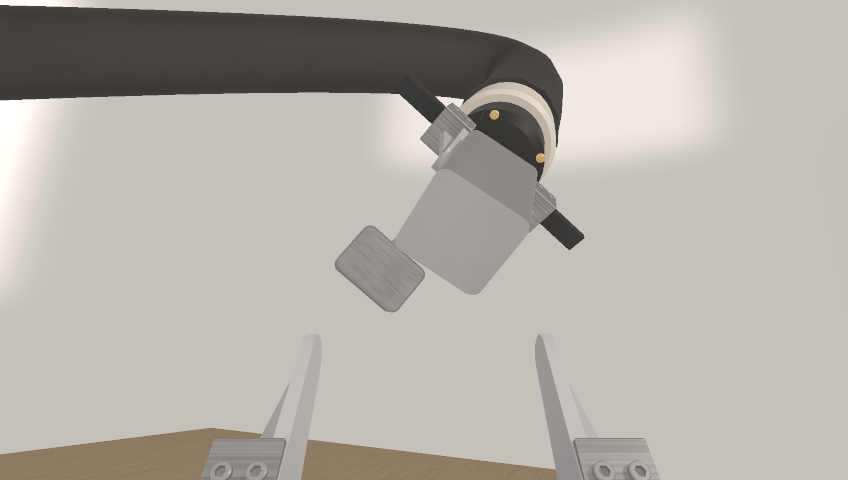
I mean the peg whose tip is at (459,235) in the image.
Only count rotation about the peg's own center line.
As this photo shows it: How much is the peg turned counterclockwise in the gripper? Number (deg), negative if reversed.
9.4
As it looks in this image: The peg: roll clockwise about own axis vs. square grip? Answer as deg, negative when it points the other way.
-9.4
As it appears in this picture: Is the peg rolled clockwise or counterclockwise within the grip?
counterclockwise
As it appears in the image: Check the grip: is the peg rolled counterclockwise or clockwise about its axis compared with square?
counterclockwise
